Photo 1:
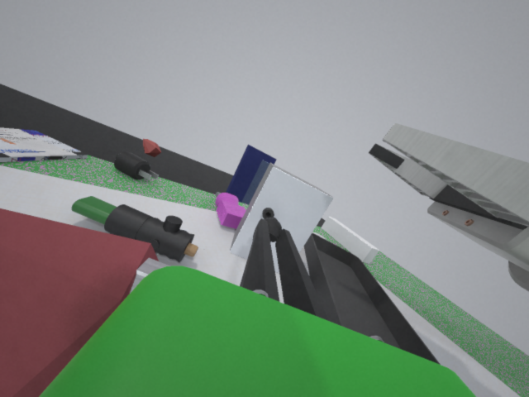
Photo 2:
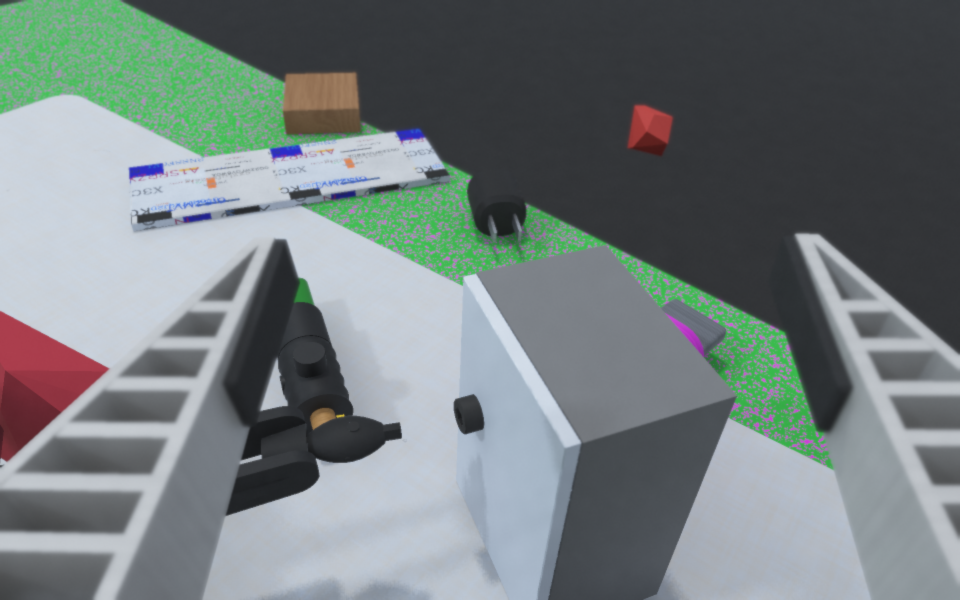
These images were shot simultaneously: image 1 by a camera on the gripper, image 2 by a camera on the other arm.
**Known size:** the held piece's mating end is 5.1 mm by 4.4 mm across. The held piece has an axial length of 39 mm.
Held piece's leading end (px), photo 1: (273, 219)
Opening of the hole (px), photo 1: (268, 215)
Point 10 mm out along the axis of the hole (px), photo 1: (268, 218)
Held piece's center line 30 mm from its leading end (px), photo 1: (271, 232)
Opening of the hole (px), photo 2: (459, 417)
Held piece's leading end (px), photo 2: (400, 430)
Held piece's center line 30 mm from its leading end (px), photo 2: (294, 447)
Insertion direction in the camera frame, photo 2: [0.93, -0.21, 0.31]
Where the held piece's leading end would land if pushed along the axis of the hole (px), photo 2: (461, 413)
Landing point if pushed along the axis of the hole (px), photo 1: (272, 212)
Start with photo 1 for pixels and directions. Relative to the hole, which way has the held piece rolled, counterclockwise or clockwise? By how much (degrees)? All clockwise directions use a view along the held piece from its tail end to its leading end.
Can't tell exactly from this view: somewhere between 21° clockwise and 20° counterclockwise. A closer look or another angle would help.
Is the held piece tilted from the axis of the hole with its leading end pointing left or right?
Right
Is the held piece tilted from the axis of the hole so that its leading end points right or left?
Right
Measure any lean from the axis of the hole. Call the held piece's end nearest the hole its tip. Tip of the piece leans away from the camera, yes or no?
Yes
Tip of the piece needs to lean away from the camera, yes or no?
No
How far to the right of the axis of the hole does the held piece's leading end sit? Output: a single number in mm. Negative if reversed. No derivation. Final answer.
3.9
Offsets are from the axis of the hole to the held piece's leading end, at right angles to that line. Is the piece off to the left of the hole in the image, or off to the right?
It's off to the right.
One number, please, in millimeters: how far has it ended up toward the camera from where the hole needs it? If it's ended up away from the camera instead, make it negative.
+1.8 mm
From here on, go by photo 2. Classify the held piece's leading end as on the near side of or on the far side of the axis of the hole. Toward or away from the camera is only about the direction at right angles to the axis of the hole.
Near side
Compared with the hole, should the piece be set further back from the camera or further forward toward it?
Further back
